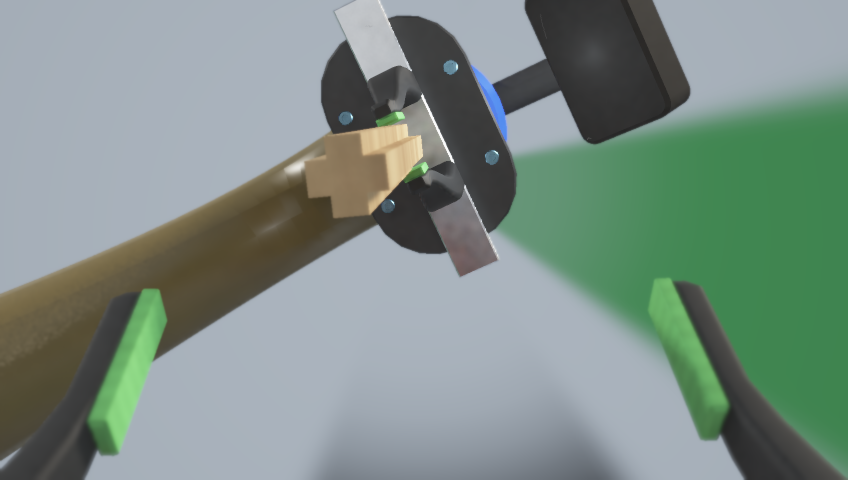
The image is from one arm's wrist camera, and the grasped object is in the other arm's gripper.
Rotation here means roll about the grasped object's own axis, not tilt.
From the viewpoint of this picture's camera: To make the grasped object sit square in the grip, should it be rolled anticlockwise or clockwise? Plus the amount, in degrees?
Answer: 20 degrees anticlockwise
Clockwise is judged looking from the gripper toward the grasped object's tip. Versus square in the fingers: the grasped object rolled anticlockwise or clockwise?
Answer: Anticlockwise
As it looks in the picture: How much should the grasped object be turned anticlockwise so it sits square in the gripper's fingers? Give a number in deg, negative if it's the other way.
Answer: +20
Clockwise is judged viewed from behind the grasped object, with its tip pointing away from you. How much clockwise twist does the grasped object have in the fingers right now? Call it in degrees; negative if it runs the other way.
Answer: -20
